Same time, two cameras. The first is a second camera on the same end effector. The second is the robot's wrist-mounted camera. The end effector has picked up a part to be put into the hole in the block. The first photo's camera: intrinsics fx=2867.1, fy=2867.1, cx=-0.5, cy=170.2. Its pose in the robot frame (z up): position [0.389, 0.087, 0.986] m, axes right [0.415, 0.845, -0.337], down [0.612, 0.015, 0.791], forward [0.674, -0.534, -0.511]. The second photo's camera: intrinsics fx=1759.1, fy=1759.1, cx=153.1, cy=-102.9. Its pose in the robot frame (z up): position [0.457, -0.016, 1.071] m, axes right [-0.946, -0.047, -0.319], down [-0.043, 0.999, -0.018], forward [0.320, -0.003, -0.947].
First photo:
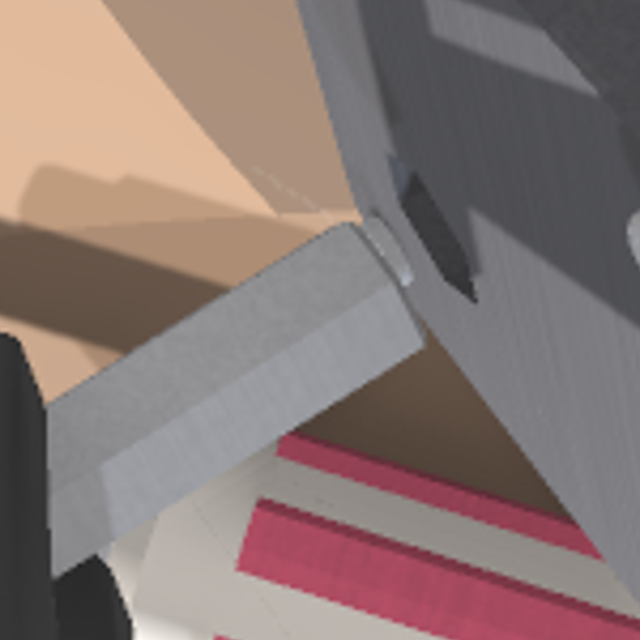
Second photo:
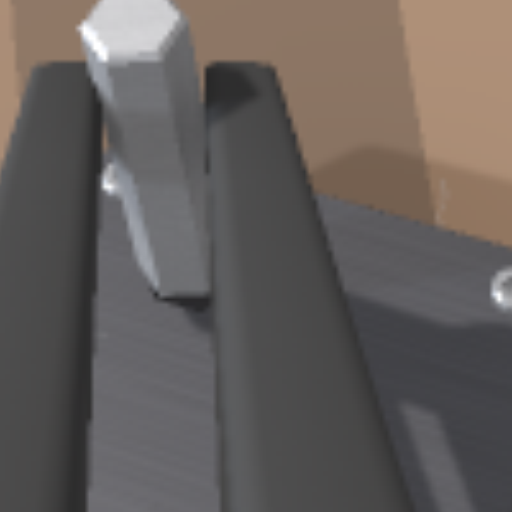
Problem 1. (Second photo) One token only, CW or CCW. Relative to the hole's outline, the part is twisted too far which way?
CCW

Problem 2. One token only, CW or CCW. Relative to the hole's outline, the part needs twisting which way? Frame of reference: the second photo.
CW

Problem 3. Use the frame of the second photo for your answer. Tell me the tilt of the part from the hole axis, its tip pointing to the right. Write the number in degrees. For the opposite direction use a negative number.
3

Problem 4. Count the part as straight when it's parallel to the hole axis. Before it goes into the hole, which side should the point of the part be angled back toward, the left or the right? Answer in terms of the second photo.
It should be angled back toward the left.

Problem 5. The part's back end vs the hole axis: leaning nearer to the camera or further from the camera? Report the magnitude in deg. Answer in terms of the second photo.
0 deg

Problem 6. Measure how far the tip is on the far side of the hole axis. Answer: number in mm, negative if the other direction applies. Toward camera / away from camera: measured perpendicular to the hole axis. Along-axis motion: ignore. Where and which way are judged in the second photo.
-1.4

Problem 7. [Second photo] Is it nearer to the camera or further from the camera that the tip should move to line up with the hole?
Further
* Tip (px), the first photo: [386, 279]
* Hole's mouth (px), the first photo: [431, 228]
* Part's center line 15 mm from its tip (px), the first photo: [158, 422]
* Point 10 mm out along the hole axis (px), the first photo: [277, 315]
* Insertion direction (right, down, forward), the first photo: [0.87, -0.48, 0.08]
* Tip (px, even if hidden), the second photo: [185, 262]
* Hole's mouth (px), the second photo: [192, 269]
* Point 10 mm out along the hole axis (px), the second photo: [186, 214]
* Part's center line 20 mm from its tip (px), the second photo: [159, 145]
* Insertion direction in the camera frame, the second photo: [0.08, 0.69, 0.71]
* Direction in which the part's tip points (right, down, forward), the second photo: [0.13, 0.68, 0.72]
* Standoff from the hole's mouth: 3.8 mm
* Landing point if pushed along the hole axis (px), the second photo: [187, 282]
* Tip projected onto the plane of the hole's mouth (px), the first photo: [445, 246]

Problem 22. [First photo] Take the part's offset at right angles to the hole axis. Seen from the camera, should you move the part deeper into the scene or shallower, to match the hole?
Deeper
